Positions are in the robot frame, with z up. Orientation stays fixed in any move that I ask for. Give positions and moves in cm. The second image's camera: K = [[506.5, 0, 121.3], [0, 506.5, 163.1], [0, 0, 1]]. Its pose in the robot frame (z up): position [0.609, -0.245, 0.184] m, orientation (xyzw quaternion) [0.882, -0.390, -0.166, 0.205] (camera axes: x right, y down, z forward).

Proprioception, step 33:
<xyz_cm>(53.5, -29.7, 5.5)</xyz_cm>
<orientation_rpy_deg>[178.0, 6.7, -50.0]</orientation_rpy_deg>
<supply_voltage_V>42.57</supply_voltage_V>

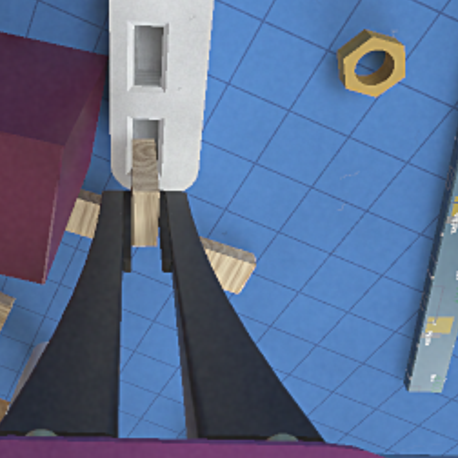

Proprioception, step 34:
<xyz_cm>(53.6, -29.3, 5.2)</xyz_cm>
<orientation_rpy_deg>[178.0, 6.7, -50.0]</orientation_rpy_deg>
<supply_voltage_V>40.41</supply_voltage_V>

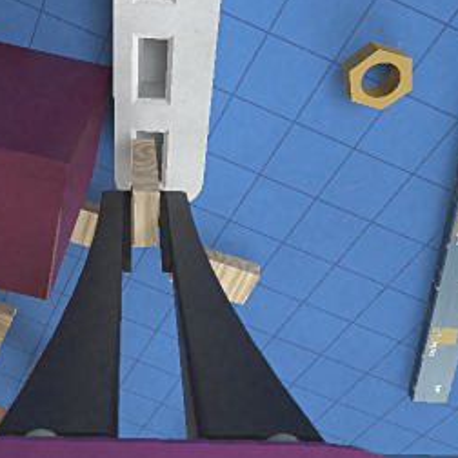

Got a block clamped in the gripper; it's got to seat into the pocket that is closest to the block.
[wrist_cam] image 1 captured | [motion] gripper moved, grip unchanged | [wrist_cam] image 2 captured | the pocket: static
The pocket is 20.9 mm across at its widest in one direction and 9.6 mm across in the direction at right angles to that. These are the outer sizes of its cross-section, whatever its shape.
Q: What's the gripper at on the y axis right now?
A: -29.3 cm

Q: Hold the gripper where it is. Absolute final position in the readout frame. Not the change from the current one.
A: (53.6, -29.3, 5.2)

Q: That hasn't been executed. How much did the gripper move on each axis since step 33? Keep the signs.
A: (0.1, 0.4, -0.3)
